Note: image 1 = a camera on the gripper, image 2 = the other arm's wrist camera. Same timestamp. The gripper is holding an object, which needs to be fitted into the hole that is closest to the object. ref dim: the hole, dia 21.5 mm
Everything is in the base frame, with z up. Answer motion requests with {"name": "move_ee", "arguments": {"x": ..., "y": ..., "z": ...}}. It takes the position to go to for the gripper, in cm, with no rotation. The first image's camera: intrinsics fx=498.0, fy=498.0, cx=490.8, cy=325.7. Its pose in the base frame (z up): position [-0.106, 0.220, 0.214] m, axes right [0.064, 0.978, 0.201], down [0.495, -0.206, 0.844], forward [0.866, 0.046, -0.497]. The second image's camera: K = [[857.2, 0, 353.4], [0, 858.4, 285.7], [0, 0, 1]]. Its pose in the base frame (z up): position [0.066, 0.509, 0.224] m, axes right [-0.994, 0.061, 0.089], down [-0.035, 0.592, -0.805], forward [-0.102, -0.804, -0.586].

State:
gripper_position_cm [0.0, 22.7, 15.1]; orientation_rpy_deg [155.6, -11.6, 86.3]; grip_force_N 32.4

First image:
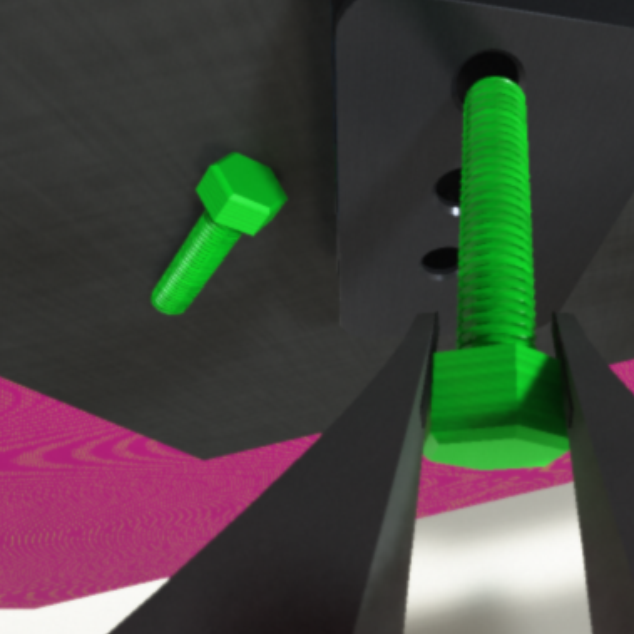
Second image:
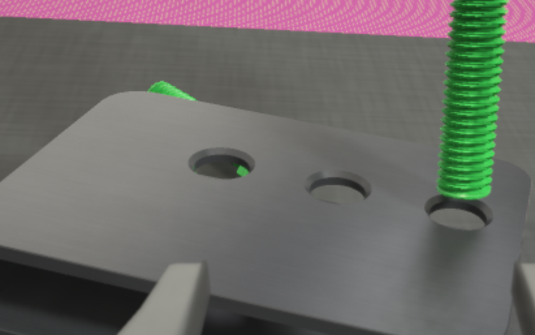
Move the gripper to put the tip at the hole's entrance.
{"name": "move_ee", "arguments": {"x": 0.0, "y": 22.7, "z": 14.3}}
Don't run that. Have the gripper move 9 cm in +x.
{"name": "move_ee", "arguments": {"x": 9.0, "y": 22.7, "z": 15.1}}
